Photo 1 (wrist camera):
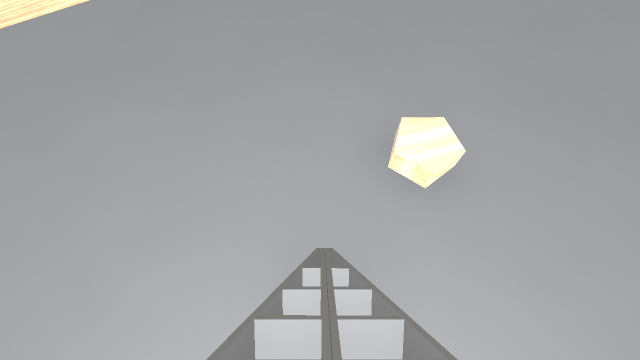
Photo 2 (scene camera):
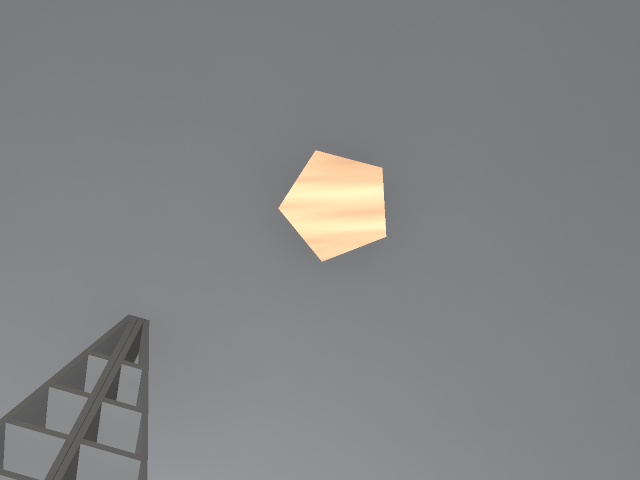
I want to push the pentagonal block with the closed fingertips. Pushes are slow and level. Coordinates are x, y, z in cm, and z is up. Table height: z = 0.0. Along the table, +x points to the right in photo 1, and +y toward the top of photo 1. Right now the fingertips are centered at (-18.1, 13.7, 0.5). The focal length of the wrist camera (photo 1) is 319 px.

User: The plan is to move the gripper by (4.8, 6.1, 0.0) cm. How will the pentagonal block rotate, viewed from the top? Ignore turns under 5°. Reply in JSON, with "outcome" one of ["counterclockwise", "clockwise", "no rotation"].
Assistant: {"outcome": "clockwise"}
